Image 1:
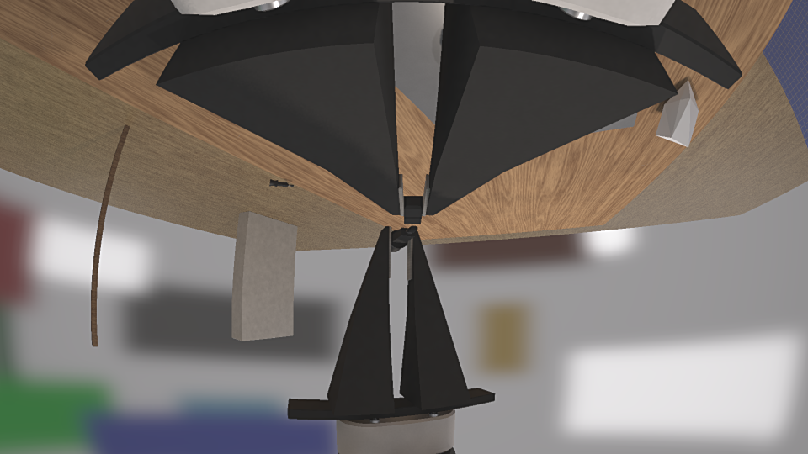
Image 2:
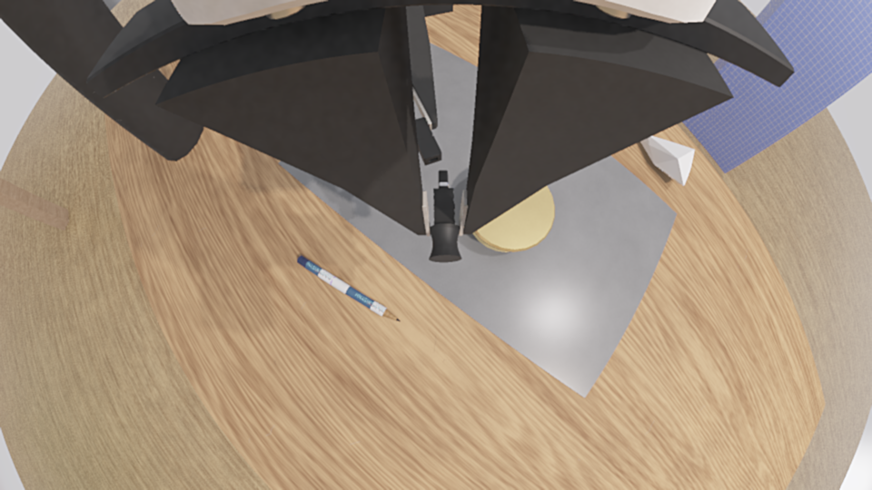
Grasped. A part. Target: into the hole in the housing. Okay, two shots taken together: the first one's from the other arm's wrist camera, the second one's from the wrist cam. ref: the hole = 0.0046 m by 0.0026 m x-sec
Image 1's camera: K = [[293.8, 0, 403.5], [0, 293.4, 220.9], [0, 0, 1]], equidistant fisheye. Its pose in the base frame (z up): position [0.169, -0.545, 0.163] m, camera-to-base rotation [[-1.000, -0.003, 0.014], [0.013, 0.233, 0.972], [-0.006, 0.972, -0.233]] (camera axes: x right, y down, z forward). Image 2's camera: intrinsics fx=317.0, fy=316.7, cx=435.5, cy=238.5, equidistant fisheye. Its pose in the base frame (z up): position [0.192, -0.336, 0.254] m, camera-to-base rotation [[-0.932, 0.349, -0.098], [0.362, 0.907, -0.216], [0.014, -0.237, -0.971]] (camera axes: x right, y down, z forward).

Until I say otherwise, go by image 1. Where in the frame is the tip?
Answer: (414, 227)
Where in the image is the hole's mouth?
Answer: (412, 218)
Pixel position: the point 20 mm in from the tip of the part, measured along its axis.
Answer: (402, 236)
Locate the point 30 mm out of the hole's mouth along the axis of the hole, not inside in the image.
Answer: (411, 233)
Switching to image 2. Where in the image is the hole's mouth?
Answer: (433, 159)
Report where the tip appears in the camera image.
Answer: (443, 171)
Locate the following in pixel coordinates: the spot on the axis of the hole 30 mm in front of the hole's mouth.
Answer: (459, 217)
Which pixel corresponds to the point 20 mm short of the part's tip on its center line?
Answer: (444, 213)
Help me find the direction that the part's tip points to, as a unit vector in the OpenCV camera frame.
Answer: [-0.02, -0.95, 0.31]
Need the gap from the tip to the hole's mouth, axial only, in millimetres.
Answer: 8
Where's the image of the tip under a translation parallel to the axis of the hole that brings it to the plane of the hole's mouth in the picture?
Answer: (436, 156)
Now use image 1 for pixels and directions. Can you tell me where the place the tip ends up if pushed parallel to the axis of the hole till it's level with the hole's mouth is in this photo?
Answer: (414, 223)
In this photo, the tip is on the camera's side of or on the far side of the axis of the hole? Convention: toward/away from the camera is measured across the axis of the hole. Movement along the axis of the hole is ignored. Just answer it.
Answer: Camera's side
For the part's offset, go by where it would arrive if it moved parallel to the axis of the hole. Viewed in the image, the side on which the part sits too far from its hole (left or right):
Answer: Right
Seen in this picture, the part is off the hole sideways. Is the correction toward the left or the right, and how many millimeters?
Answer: Toward the left, 1 mm
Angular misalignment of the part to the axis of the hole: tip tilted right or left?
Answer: Right
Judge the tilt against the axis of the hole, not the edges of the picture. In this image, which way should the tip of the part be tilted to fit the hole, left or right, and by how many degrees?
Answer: Left, 20 degrees
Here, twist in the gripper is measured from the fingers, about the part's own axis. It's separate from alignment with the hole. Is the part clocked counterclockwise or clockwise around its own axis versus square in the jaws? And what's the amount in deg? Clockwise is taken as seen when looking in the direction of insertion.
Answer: Unclear from this view: probably between 12° clockwise and 18° counterclockwise. I'd look again from closer, or from another side.
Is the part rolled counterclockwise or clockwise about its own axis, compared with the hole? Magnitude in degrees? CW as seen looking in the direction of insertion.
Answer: Hard to tell from this view: somewhere between 13° clockwise and 16° counterclockwise. I'd look again from closer, or from another side.
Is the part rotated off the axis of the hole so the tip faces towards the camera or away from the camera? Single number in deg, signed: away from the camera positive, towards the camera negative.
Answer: +2
